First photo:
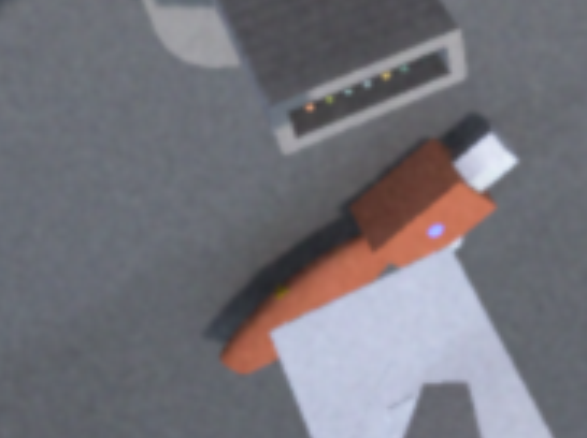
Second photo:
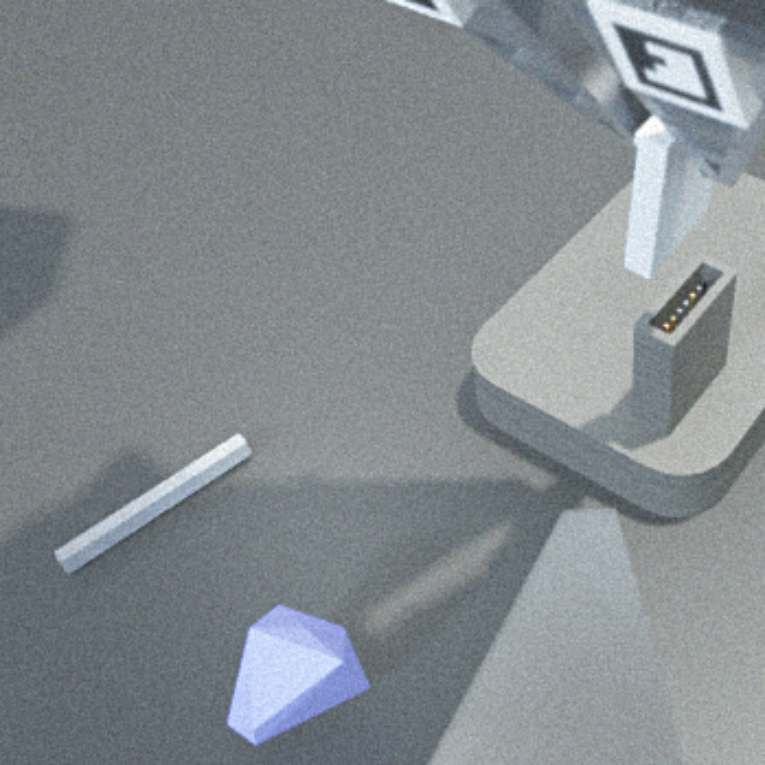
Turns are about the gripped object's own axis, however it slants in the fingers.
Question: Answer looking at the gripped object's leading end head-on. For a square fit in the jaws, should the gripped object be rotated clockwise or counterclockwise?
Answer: Counterclockwise

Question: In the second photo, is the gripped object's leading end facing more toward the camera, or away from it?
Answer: Away

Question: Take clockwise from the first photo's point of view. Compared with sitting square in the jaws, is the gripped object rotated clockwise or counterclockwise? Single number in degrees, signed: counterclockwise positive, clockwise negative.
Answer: 4
